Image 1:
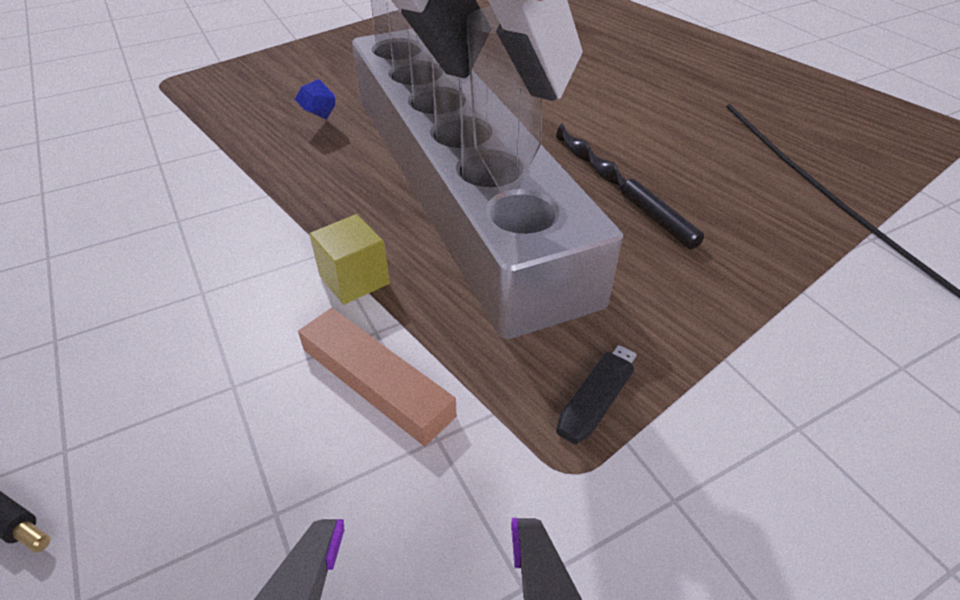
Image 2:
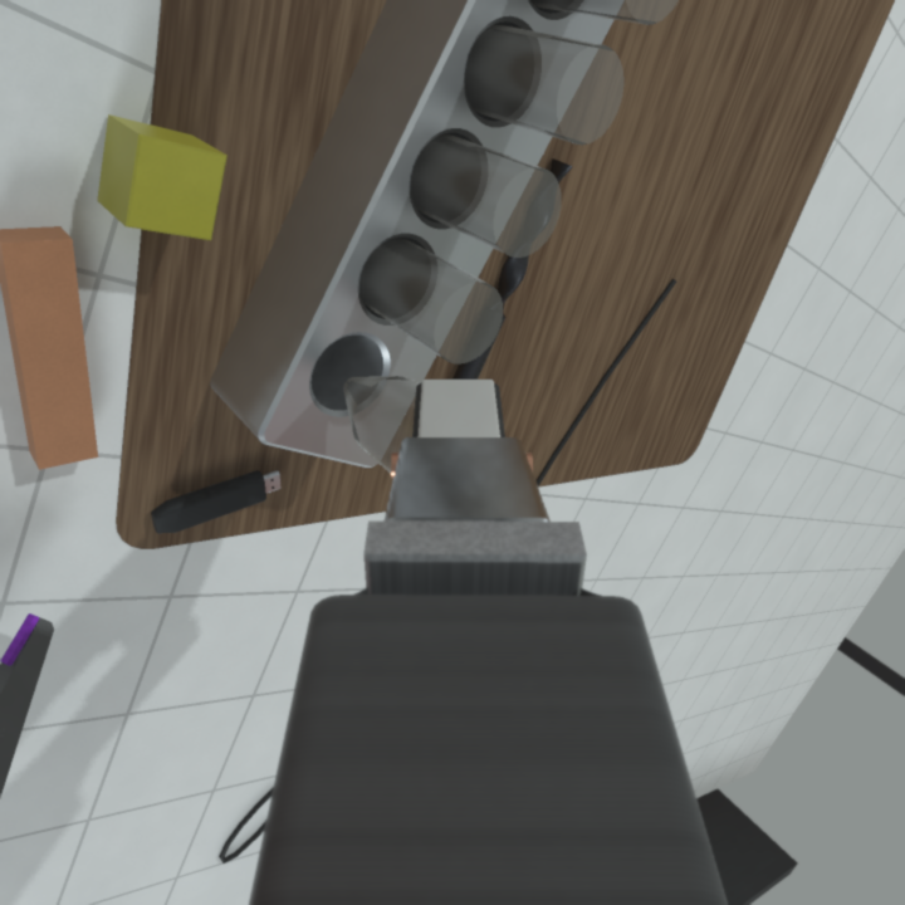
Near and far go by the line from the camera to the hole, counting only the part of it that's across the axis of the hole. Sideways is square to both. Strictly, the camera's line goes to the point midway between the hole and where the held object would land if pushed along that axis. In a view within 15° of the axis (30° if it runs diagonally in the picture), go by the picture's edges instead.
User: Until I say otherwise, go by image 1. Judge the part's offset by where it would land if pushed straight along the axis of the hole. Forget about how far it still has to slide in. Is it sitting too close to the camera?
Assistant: Yes
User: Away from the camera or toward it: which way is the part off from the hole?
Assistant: toward
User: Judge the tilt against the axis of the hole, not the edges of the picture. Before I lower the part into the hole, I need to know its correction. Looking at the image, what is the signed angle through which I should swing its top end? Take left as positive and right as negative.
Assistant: -3°
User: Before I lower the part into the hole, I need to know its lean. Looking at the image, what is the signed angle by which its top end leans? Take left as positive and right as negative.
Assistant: 3°
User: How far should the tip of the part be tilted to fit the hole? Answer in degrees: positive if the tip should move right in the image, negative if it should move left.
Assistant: -3°
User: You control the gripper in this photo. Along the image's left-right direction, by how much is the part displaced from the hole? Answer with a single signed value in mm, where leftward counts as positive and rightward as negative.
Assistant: +5.7 mm
